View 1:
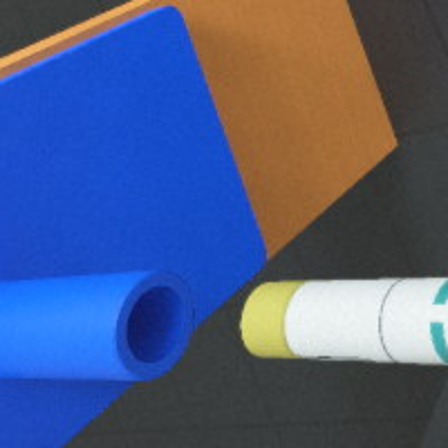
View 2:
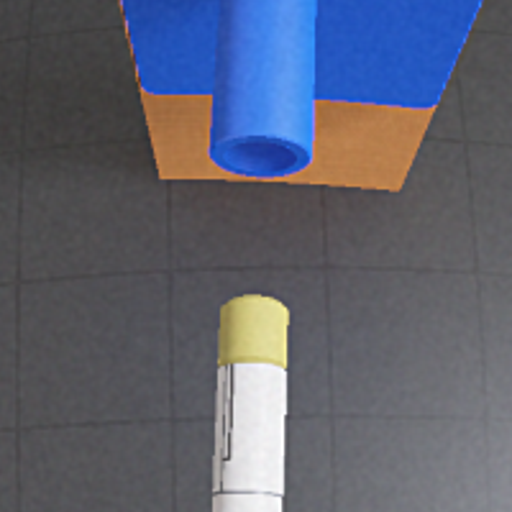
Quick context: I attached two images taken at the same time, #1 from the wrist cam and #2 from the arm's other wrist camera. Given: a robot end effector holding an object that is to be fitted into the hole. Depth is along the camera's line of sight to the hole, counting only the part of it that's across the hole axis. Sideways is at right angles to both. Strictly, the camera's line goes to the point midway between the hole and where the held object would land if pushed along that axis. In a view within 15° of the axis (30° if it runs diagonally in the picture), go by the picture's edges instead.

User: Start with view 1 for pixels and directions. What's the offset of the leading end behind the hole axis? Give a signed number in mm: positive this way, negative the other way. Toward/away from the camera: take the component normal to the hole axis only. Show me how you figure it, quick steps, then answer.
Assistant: View 1: leading end at (263, 318), hole at (156, 323)
View 2: leading end at (254, 304), hole at (260, 157)
Let g be the gap along the axis, d the offset away from view 1's camera, and s the offset downward in view 1
s ≈ -0.2 mm
In view 1 it looks 14.8 mm out along the axis: 0.61 g + 0.79 d = 14.8
In view 2 it looks 21.6 mm out along the axis: 0.89 g + 0.37 d - 0.25 s = 21.6
Solving: g = 24.2 mm, d = 0.1 mm
=> 0.1
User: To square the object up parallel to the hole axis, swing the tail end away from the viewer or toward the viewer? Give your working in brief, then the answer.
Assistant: If it were straight, the object would be seen about 43° from end-on
It's seen about 40° from end-on
Its tail end leans 43 - 40 = 3° toward the viewer, so its leading end points away from the viewer
=> Away
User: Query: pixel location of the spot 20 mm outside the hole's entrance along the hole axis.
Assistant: (242, 320)
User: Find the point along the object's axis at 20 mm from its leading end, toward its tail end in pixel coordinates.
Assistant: (360, 319)
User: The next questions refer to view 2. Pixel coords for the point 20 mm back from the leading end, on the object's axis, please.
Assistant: (249, 438)
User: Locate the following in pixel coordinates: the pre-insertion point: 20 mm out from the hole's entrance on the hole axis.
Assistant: (255, 278)
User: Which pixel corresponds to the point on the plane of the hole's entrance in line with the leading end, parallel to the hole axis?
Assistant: (260, 158)
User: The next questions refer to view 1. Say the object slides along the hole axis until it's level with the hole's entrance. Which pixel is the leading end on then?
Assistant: (158, 322)
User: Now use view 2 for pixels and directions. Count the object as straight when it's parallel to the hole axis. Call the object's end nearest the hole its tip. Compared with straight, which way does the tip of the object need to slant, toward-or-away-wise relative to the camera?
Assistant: Toward the camera
